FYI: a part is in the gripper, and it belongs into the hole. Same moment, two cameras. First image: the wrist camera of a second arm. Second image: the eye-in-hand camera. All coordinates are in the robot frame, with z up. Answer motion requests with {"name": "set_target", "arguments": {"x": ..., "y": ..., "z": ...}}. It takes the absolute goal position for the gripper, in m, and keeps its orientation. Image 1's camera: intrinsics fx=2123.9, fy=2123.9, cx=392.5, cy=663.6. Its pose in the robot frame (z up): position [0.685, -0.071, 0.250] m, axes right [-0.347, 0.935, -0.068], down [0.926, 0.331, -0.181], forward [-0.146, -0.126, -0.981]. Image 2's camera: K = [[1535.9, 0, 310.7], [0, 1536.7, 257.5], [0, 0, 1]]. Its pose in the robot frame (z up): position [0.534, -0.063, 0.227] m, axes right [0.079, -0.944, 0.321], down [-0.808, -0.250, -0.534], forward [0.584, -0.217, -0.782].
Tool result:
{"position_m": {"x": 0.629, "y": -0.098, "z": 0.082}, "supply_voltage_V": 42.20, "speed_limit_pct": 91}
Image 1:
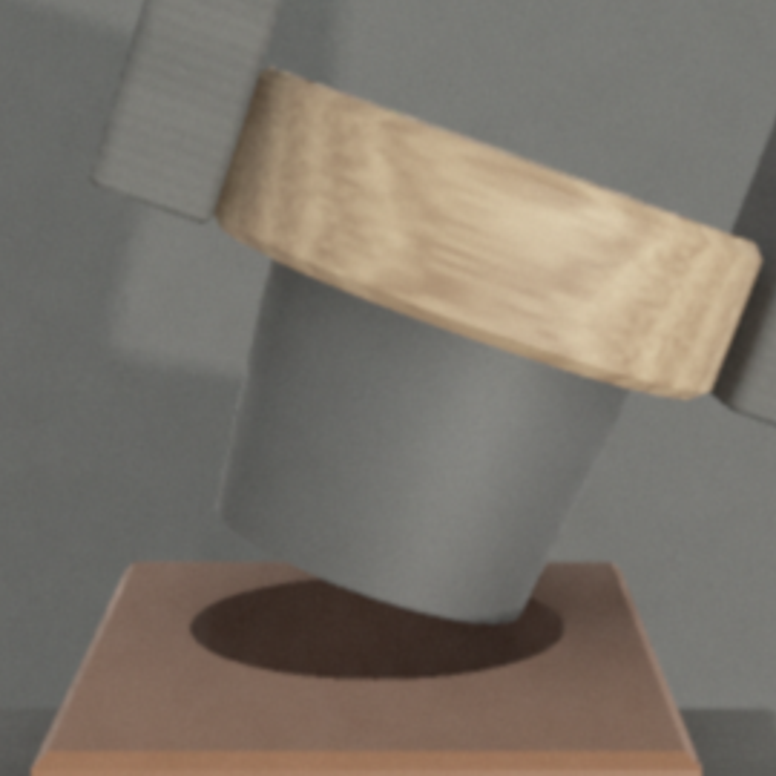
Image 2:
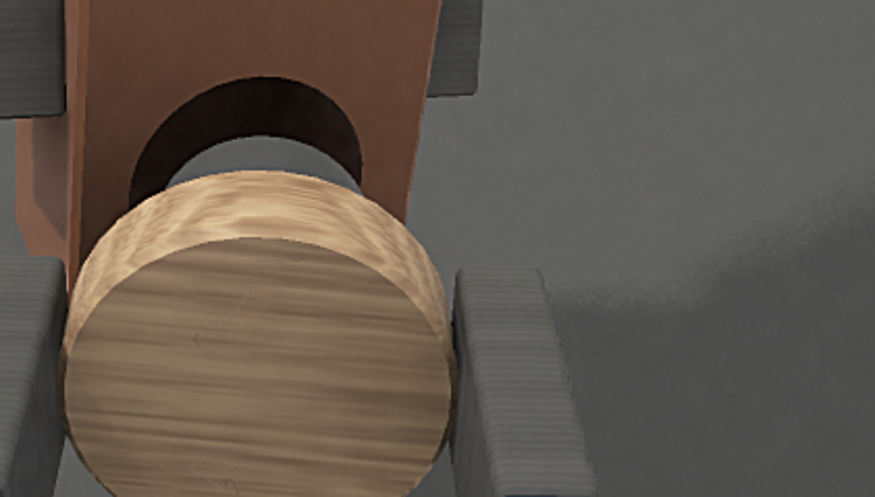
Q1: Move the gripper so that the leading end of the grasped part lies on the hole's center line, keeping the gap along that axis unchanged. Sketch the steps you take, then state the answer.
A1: Now at {"x": 0.629, "y": -0.098, "z": 0.082}
Move by {"x": 0.001, "y": 0.002, "z": 0.003}
x: 0.629 + 0.001 = 0.630
y: -0.098 + 0.002 = -0.096
z: 0.082 + 0.003 = 0.085
Answer: {"name": "set_target", "arguments": {"x": 0.630, "y": -0.096, "z": 0.085}}

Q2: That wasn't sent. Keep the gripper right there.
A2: {"name": "set_target", "arguments": {"x": 0.629, "y": -0.098, "z": 0.082}}
